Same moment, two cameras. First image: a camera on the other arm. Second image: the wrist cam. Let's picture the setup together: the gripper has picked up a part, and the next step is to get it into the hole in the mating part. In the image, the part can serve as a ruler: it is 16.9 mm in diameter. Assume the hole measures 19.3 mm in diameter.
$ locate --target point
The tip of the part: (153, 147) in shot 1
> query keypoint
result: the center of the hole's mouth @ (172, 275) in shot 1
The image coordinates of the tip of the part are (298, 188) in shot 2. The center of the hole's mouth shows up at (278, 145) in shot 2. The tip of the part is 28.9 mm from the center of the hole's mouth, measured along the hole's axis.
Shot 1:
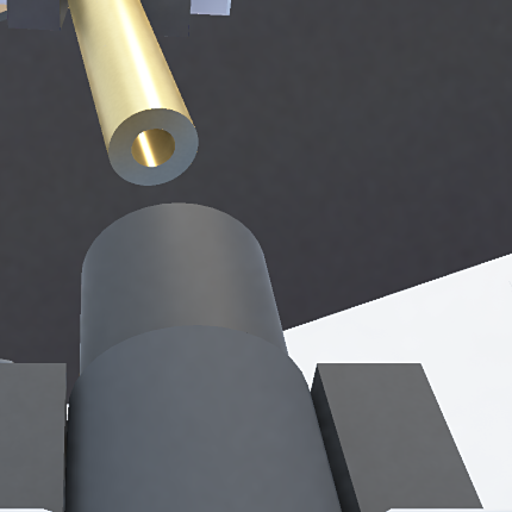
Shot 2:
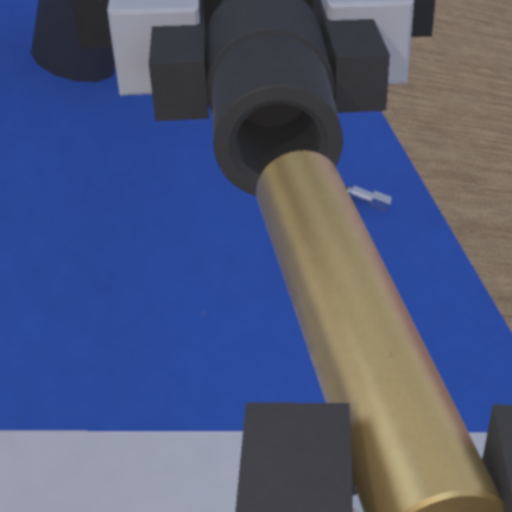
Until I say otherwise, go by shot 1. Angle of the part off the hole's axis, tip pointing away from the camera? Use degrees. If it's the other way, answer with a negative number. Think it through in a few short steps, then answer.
Tip at (153, 147)
50 mm back along its center line: (113, 33)
If it were straight, that would be at (141, 33)
The difference has a component of 3.9 px closer to the camera
At about 3.99 px/mm, that's 3.9 / 3.99 = 1.0 mm
Its back end leans asin(1.0 / 50) = 1° that way, so its tip points farther from the camera
Answer: 1
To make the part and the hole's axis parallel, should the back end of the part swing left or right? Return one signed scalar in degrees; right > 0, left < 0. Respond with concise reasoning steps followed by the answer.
Tip at (153, 147)
50 mm back along its center line: (113, 33)
If it were straight, that would be at (141, 33)
The difference has a component of 27.6 px left
At about 4.32 px/mm, that's 27.6 / 4.32 = 6.4 mm
Its back end leans asin(6.4 / 50) = 7° that way, so its tip points right
Answer: 7
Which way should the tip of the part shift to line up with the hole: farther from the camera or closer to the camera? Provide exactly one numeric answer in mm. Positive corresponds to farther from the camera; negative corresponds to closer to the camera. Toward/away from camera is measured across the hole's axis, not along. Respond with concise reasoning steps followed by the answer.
Shot 1: tip at (153, 147), hole at (172, 275)
Shot 2: tip at (298, 188), hole at (278, 145)
Let g be the gap along the axis, d the offset away from shot 1's camera, and s the offset to the right in shot 1
s ≈ -1.0 mm
In shot 1 it looks 23.8 mm out along the axis: 0.66 g - 0.76 d = 23.8
In shot 2 it looks 8.9 mm out along the axis: 0.49 g + 0.84 d - 0.21 s = 8.9
Solving: g = 28.7 mm, d = -6.4 mm
Answer: 6.4
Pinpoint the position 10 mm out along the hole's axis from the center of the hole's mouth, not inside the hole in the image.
(168, 237)
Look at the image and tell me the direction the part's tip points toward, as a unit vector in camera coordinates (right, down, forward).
[0.12, 0.59, -0.80]
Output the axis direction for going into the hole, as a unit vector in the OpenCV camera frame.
[-0.01, 0.60, -0.80]
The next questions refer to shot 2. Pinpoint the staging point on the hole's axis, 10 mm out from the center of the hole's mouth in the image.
(282, 167)
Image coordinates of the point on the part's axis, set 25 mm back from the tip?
(329, 262)
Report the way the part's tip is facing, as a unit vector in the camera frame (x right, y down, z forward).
[-0.24, -0.60, 0.77]
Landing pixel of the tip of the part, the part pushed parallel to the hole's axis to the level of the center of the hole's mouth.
(286, 120)
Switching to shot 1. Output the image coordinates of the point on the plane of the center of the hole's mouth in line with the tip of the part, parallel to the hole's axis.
(163, 245)
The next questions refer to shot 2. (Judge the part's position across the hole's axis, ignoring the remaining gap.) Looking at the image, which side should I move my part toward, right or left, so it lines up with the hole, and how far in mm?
Left, 2.7 mm
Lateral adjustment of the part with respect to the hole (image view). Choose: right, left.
Left
